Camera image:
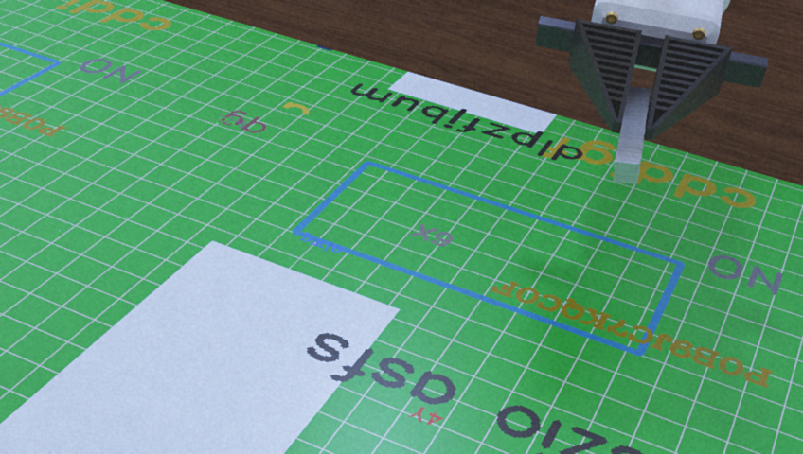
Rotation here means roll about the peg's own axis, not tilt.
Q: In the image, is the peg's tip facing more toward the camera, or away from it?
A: Toward

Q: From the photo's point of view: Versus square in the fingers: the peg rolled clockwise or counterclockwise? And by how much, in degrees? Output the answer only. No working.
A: Counterclockwise, 6.9°

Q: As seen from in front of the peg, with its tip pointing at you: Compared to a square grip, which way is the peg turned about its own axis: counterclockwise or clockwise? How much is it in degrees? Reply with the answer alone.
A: Counterclockwise, 6.9°

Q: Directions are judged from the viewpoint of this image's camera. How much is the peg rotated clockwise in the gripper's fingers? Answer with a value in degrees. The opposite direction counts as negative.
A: -6.9
